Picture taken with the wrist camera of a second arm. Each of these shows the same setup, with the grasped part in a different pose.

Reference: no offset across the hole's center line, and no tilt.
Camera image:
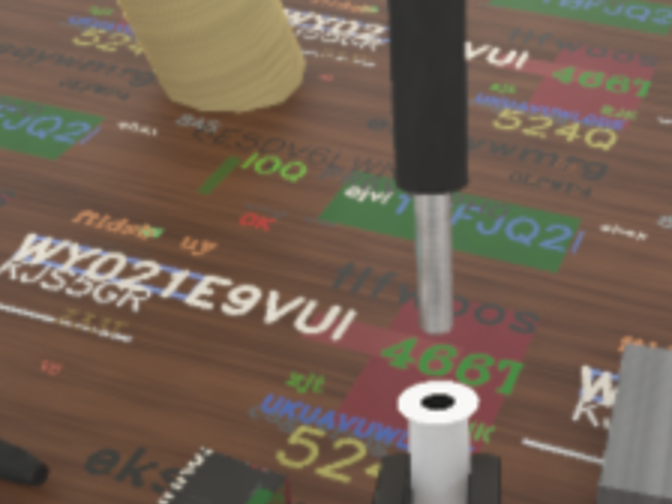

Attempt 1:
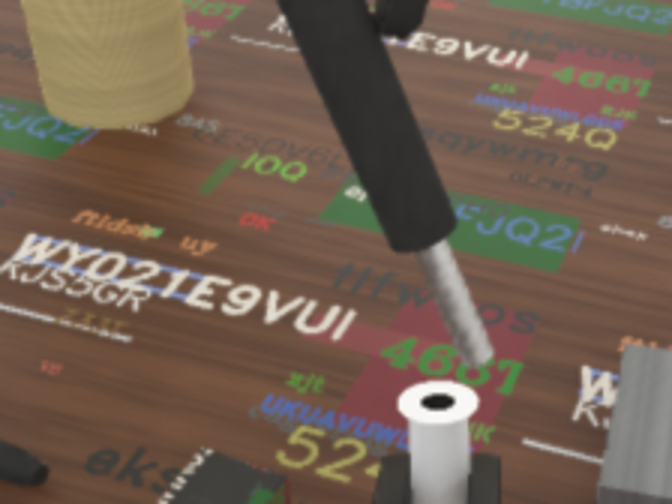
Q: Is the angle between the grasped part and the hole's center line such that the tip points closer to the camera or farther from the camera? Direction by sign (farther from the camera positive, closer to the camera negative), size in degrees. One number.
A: 6
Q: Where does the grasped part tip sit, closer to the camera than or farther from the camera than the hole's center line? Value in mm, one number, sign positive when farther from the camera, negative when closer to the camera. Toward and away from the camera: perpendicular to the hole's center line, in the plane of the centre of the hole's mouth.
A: -0.6
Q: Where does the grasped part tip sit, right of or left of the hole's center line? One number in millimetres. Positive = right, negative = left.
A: 5.0
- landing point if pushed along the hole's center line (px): (479, 404)

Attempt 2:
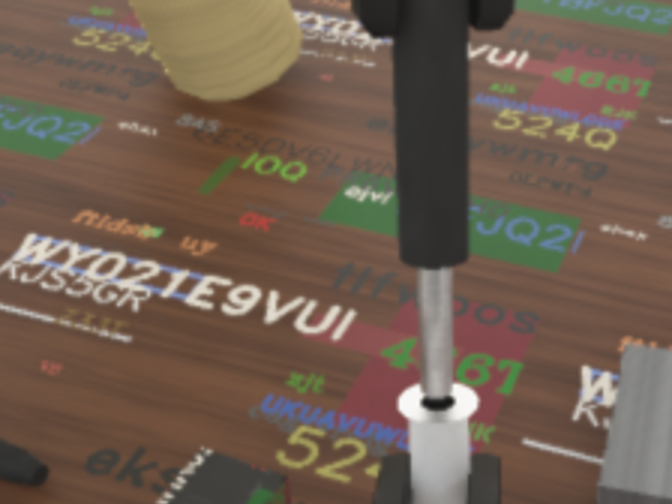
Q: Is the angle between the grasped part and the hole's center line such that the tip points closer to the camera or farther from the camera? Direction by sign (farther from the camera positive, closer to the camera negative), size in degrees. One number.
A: 0
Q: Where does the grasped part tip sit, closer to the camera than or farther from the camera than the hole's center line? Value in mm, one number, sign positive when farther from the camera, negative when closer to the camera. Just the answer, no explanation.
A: 0.0
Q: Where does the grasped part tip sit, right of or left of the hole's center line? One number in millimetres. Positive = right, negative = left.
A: -0.1
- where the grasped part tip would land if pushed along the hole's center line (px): (437, 402)

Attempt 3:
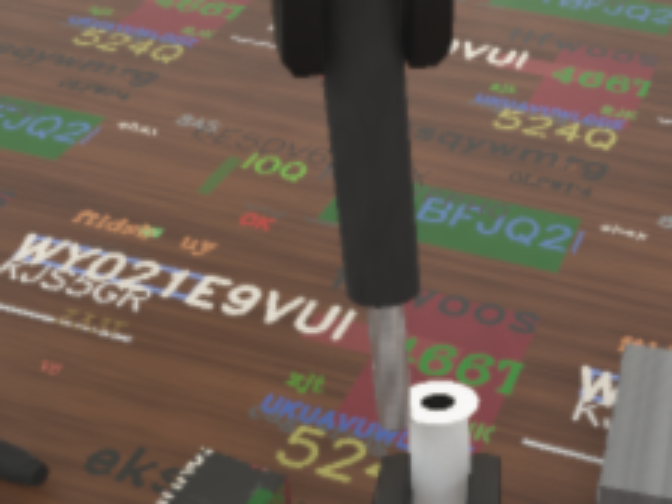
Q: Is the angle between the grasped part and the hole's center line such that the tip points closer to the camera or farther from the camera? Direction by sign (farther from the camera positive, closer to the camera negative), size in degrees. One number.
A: 4
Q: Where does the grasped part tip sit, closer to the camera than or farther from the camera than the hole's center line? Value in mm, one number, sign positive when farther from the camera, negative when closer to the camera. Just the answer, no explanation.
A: -5.0
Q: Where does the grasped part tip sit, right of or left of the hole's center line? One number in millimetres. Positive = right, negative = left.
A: -5.1
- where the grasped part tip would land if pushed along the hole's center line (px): (395, 426)

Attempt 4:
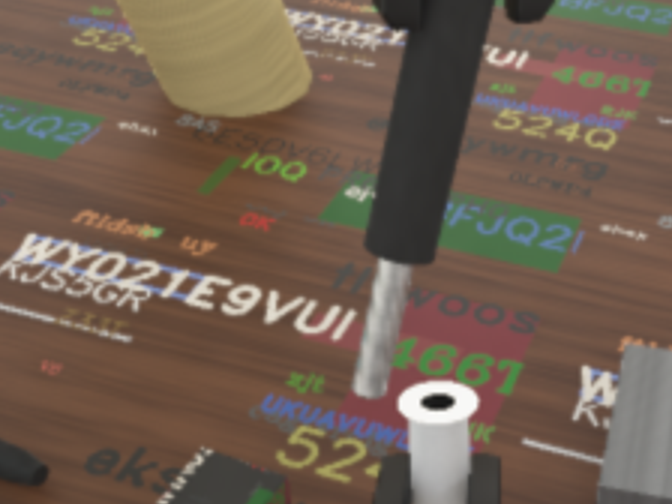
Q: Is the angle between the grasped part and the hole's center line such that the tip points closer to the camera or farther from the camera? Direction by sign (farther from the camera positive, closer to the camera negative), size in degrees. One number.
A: -3
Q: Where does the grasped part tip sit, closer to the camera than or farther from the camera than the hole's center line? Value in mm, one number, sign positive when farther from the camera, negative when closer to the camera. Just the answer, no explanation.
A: -2.6
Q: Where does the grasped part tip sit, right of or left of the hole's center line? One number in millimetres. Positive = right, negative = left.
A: -8.2
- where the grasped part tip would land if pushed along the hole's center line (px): (368, 417)

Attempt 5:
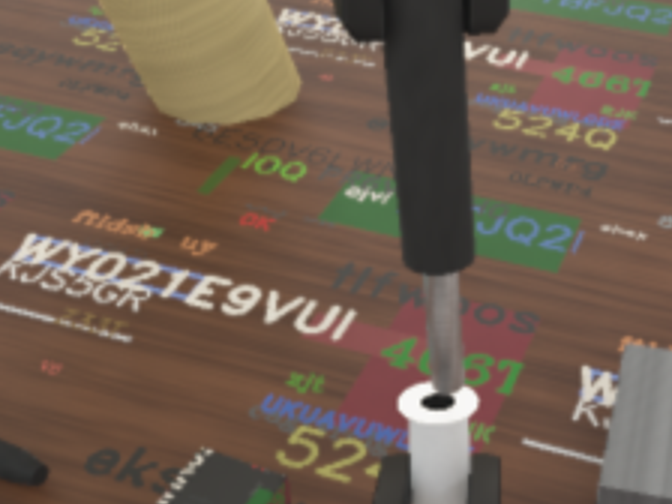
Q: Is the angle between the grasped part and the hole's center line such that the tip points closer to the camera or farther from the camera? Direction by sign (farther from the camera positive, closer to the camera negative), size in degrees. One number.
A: 7
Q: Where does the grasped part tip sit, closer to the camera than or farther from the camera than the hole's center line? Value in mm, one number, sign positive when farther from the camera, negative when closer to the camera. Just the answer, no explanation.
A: -1.2
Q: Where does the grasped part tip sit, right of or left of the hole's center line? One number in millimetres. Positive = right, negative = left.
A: 1.3
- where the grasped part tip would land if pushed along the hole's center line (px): (448, 407)

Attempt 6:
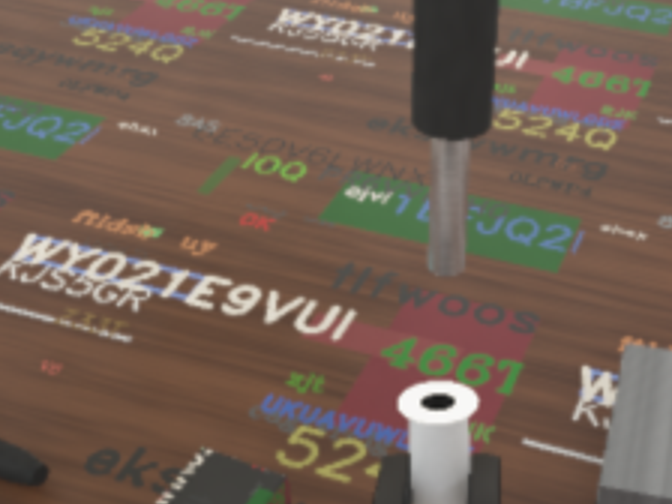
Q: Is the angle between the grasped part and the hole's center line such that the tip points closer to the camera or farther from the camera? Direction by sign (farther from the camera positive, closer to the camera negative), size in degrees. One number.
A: 11
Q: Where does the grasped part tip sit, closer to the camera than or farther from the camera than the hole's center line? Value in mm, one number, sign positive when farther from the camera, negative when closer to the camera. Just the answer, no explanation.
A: -4.9
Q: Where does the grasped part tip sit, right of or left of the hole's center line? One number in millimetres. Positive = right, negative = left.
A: 1.3
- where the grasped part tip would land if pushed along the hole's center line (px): (449, 424)

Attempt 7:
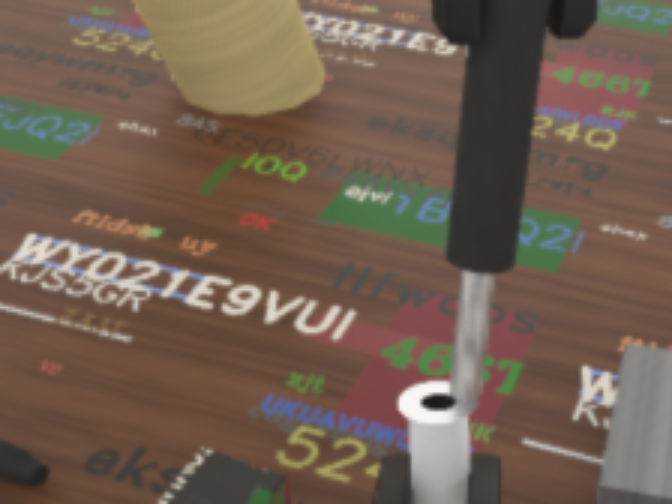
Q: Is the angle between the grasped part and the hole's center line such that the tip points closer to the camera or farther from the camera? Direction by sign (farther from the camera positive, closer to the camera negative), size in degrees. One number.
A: 0
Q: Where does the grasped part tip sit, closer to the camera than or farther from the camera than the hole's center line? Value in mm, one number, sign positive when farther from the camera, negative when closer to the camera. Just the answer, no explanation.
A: 0.8
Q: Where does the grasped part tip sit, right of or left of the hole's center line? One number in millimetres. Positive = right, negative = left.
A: 3.1
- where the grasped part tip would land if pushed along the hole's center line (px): (464, 398)
